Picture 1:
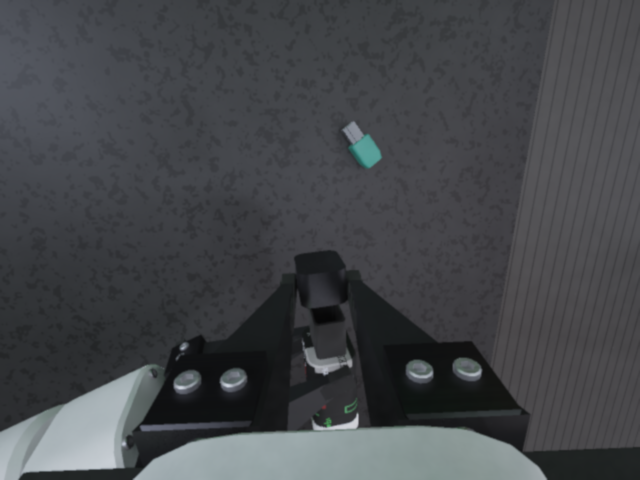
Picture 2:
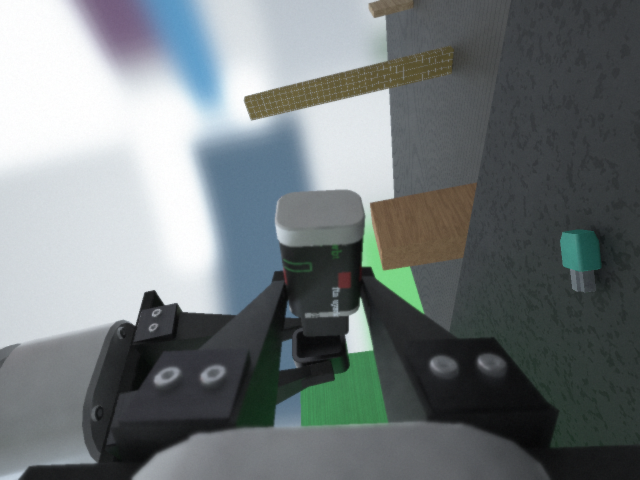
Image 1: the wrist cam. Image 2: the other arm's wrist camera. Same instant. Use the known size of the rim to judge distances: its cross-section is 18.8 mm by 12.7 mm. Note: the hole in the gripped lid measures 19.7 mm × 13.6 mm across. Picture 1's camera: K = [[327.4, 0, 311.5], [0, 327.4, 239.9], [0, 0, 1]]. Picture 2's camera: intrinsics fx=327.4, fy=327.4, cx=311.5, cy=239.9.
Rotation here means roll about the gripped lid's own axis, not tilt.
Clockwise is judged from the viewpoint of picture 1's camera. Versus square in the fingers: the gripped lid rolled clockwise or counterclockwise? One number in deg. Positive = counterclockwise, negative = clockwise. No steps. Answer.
7
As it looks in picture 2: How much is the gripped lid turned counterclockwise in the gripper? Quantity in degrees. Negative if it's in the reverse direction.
-7
